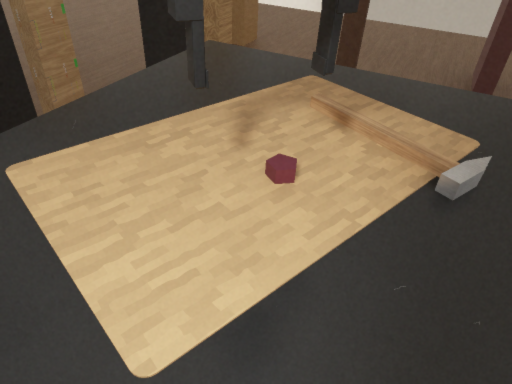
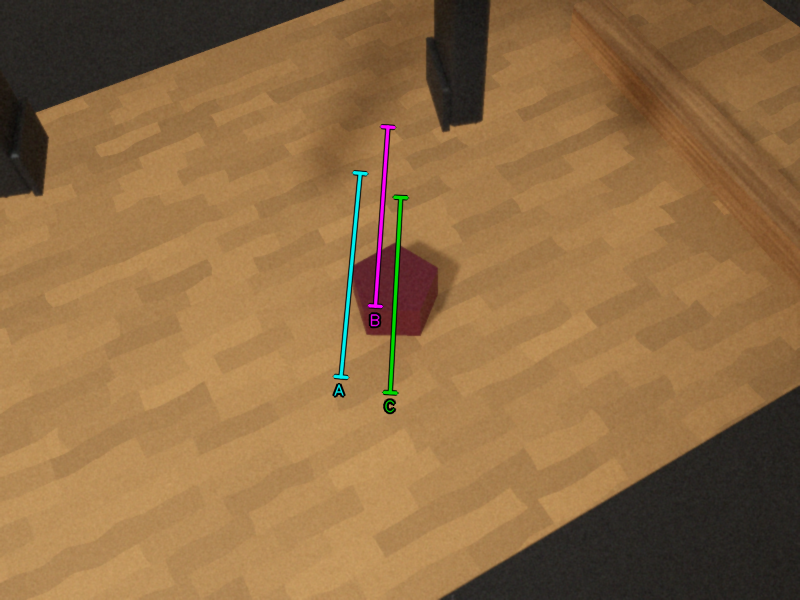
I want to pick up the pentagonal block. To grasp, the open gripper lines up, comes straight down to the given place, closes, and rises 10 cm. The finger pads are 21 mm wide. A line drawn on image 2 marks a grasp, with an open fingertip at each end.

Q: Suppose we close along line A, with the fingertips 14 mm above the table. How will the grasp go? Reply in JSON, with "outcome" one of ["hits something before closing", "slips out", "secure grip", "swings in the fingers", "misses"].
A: {"outcome": "secure grip"}
